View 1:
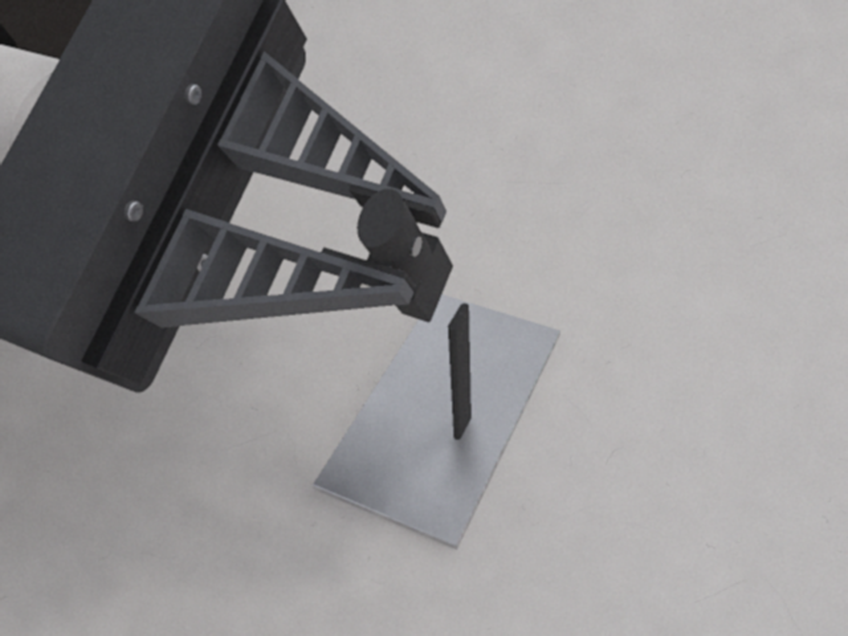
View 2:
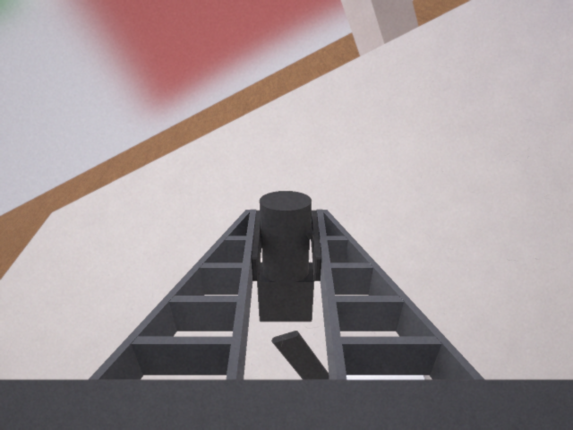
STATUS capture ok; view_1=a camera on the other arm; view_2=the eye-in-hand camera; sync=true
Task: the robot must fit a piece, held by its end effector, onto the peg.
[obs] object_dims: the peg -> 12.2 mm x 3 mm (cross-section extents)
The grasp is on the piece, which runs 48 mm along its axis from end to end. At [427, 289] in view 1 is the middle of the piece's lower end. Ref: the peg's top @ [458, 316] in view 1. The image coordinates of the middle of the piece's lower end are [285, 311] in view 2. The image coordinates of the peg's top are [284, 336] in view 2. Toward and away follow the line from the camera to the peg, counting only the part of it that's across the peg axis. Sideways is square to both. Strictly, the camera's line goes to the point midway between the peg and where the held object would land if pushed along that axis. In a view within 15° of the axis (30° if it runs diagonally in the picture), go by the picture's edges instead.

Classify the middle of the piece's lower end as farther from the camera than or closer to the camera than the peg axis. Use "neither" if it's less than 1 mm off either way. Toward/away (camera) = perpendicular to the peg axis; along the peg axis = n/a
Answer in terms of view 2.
Closer
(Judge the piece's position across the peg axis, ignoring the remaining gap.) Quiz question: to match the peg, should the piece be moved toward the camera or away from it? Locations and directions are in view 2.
Away from it
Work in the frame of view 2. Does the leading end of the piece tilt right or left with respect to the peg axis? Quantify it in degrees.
Left, 22 degrees
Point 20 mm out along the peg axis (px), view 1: [456, 270]
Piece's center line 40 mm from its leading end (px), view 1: [389, 232]
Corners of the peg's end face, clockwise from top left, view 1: [461, 302], [470, 304], [454, 331], [446, 328]
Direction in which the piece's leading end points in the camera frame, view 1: [0.23, 0.31, 0.92]
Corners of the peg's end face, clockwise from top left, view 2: [271, 337], [298, 329], [298, 335], [271, 343]
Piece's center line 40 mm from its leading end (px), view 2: [285, 223]
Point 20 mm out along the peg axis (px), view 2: [261, 307]
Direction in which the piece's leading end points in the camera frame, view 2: [0.00, 0.81, 0.58]
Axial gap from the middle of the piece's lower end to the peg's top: 19 mm
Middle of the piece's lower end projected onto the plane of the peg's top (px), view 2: [306, 340]
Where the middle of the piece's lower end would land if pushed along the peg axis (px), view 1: [430, 332]
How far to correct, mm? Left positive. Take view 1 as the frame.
-9 mm
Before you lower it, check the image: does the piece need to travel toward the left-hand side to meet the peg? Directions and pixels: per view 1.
No
